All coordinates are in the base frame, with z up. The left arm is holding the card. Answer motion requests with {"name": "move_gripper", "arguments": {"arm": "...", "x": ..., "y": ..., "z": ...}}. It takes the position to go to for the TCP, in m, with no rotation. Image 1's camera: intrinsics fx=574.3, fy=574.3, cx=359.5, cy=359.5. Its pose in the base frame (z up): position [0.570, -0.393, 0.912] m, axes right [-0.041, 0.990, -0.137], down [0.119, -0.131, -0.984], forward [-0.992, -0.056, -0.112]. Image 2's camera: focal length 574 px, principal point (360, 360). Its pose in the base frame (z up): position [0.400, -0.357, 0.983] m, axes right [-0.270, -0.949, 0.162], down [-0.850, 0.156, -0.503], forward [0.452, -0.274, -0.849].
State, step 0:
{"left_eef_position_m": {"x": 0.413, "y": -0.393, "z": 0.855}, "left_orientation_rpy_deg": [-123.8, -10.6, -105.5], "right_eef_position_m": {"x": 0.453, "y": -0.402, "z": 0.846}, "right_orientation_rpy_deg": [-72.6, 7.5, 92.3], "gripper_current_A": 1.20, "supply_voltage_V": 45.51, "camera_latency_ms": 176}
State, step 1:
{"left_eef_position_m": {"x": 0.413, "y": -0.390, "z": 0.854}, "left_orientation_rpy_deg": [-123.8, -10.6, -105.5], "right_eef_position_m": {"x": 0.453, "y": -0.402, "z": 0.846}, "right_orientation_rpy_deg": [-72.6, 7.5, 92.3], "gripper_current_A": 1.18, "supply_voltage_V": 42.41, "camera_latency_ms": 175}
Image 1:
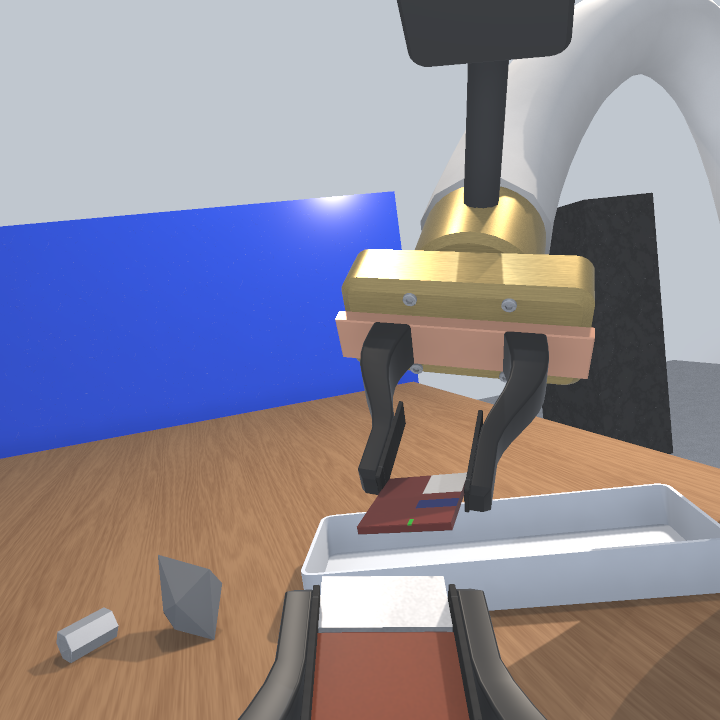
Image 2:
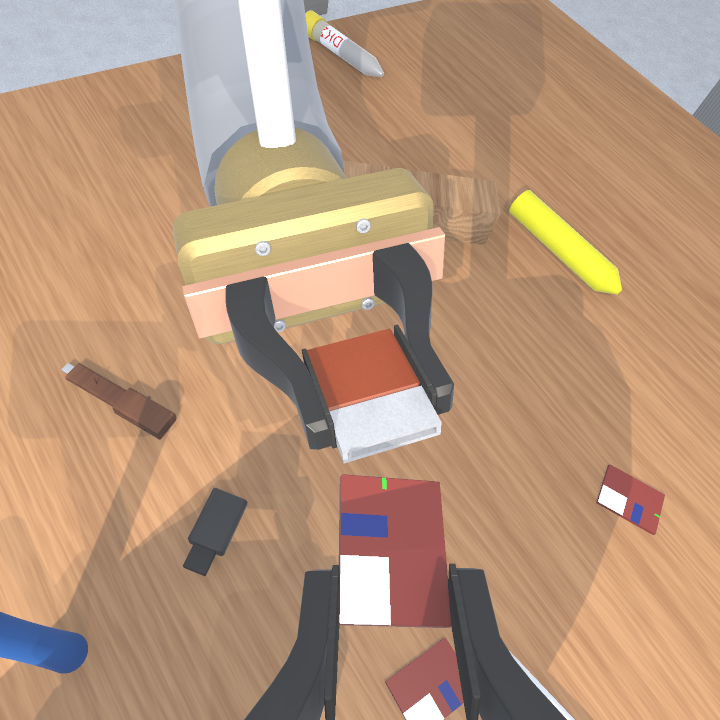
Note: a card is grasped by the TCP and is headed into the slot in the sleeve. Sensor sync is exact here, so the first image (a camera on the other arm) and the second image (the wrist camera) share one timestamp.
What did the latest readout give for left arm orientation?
[-123.8, -10.6, -105.5]

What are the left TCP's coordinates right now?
{"x": 0.413, "y": -0.390, "z": 0.854}

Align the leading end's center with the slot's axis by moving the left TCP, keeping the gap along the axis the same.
{"name": "move_gripper", "arguments": {"arm": "left", "x": 0.412, "y": -0.396, "z": 0.850}}
